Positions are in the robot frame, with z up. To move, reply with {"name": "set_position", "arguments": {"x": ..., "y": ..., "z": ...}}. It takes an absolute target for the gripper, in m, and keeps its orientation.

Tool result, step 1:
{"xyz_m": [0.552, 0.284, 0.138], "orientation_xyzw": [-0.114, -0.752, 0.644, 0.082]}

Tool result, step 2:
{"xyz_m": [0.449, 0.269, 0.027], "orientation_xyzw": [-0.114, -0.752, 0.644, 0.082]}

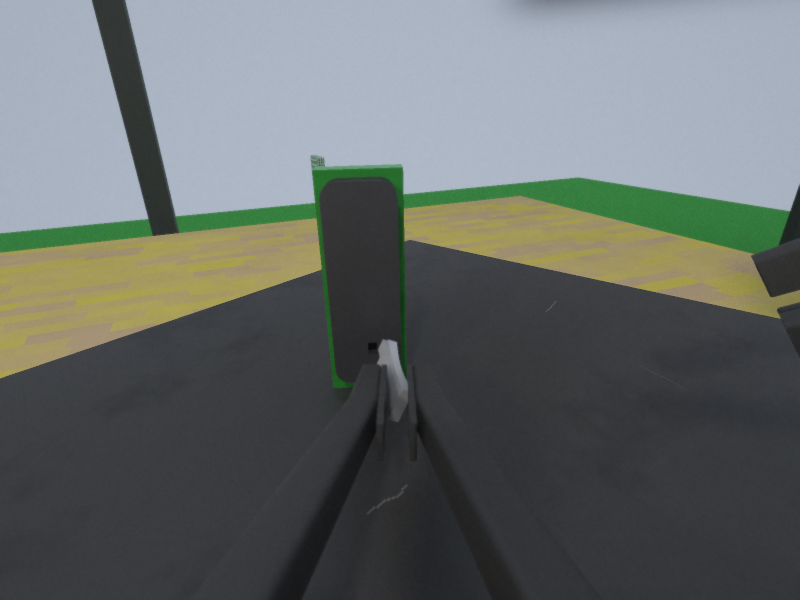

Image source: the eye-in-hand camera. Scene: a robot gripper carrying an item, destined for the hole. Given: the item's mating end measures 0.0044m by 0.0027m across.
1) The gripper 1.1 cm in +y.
{"name": "set_position", "arguments": {"x": 0.449, "y": 0.280, "z": 0.027}}

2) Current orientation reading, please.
[-0.114, -0.752, 0.644, 0.082]

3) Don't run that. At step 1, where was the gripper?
[0.552, 0.284, 0.138]
